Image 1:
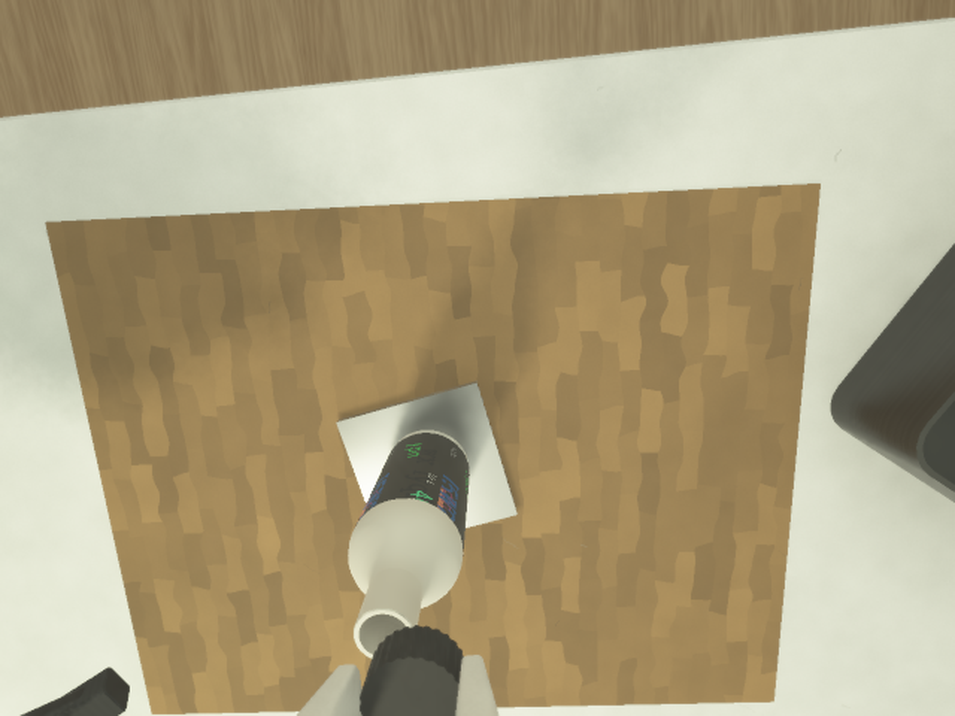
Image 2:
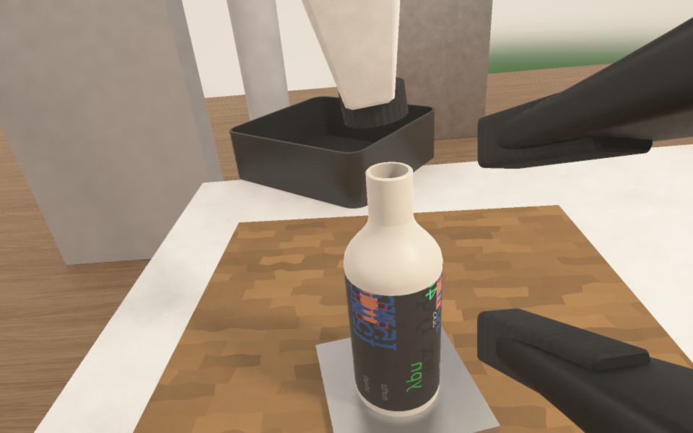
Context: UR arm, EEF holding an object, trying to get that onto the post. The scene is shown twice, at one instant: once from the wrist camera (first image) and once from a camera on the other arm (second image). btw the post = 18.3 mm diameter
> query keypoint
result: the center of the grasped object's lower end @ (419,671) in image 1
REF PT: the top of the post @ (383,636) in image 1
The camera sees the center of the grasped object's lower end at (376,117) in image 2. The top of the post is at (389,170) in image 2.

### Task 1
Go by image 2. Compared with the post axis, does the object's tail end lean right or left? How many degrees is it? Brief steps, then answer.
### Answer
Leading end at (376,117)
10 mm back along its center line: (371,92)
If it were straight, that would be at (374,91)
The difference has a component of 3.0 px left
At about 2.61 px/mm, that's 3.0 / 2.61 = 1.1 mm
Its tail end leans asin(1.1 / 10) = 6° that way, so its leading end points right
=> left, 6°
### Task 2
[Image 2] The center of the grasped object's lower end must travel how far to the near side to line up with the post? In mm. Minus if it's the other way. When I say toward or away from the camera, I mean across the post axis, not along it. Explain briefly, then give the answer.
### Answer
Image 2: leading end at (376,117), post at (389,170)
Image 1: leading end at (419,671), post at (383,636)
Let g be the gap along the axis, d the offset away from image 2's camera, and s the offset to the right in image 2
s ≈ -4.2 mm
In image 2 it looks 21.2 mm out along the axis: 0.92 g + 0.39 d + 0.01 s = 21.2
In image 1 it looks 11.2 mm across the axis (right is positive): 0.96 d + 0.28 s = 11.2
Solving: g = 17.6 mm, d = 12.9 mm
=> 12.9
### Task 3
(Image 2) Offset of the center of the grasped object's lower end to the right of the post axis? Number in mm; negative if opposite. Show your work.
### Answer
Leading end at (376,117), post at (389,170)
Gap along the axis ≈ 17.5 mm
Pushed straight on, it lands at (378,158)
Its miss has a component of 10.4 px left
Scale that way ≈ 2.5 px/mm
Offset = 10.4 / 2.5 = 4.2 mm
=> -4.2
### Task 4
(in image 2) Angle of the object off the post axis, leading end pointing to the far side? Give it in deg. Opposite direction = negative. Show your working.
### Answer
If it were straight, the object would be seen about 74° from end-on
It's seen about 74° from end-on
Its tail end leans 74 - 74 = 0°
=> 0
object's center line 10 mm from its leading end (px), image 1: (413,700)
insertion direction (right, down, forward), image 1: [0.02, -0.22, 0.98]
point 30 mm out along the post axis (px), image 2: (386,92)
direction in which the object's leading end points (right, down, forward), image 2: [0.19, 0.87, 0.46]
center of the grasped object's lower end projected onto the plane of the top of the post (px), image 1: (426,623)
